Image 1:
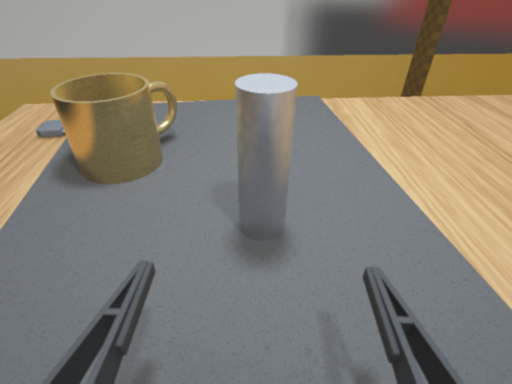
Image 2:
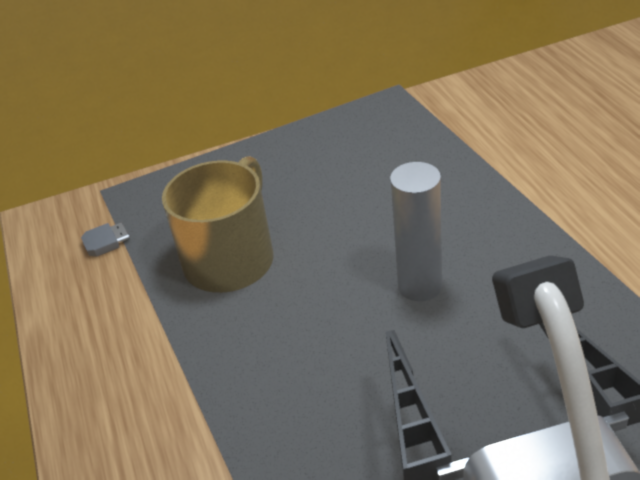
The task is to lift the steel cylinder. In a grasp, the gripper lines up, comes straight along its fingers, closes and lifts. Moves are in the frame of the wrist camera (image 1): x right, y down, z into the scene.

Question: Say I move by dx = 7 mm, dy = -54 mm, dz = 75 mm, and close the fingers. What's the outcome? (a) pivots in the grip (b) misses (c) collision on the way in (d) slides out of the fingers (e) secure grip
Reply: e

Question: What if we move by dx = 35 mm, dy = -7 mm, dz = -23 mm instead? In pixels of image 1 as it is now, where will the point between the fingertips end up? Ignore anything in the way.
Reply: [349, 264]

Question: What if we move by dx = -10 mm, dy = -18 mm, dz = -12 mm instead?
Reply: [234, 233]
